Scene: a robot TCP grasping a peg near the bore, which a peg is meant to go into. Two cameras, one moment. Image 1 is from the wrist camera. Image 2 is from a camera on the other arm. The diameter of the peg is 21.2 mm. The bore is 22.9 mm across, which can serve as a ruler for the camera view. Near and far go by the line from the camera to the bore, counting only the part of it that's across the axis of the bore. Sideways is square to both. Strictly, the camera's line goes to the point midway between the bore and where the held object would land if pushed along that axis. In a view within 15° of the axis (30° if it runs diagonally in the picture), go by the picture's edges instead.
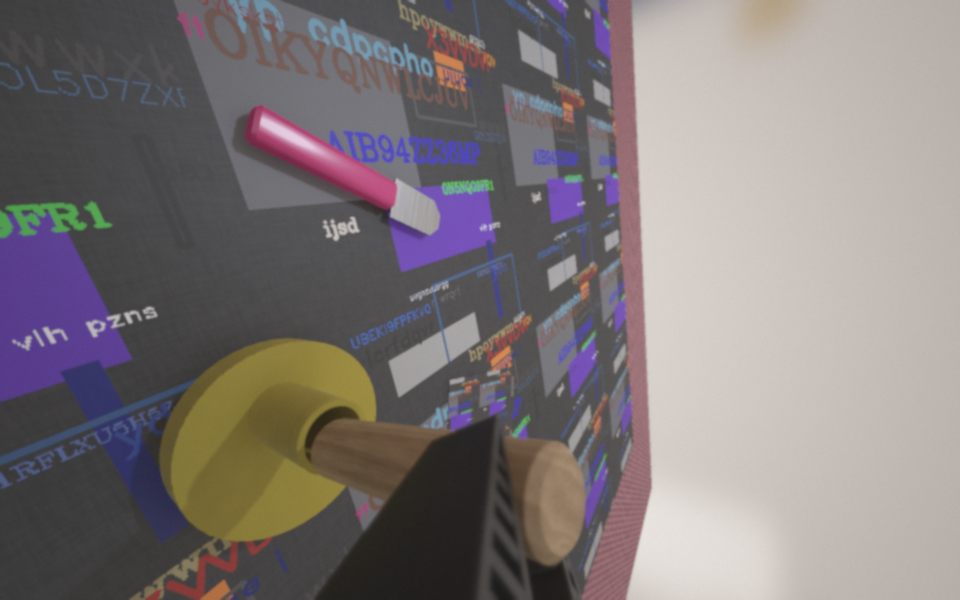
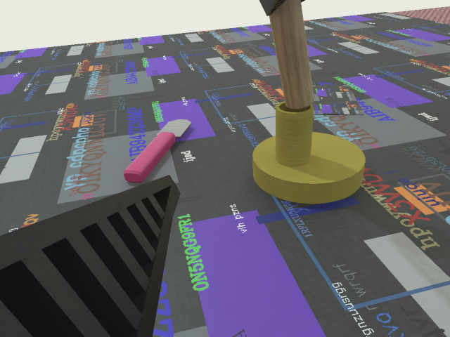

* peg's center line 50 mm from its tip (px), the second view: (289, 37)

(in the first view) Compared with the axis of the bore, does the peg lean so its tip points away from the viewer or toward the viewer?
away

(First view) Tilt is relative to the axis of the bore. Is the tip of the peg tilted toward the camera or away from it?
away

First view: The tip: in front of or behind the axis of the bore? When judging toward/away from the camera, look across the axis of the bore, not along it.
behind
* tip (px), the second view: (300, 104)
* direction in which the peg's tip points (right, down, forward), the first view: [-0.74, 0.17, 0.65]
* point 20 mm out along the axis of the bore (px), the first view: (366, 450)
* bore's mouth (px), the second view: (294, 106)

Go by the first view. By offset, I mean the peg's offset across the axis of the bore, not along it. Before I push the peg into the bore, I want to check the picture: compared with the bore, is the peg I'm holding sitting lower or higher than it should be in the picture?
lower

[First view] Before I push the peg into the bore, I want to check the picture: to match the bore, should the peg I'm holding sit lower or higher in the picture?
higher
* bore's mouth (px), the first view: (334, 436)

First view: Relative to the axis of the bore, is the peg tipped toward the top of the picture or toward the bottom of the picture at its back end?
up
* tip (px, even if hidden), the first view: (338, 447)
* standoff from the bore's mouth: 2 mm
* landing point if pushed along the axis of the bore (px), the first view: (335, 446)
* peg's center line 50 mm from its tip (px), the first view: (418, 466)
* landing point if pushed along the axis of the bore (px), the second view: (299, 106)

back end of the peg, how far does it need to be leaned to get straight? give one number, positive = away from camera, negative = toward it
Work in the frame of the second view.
+6°
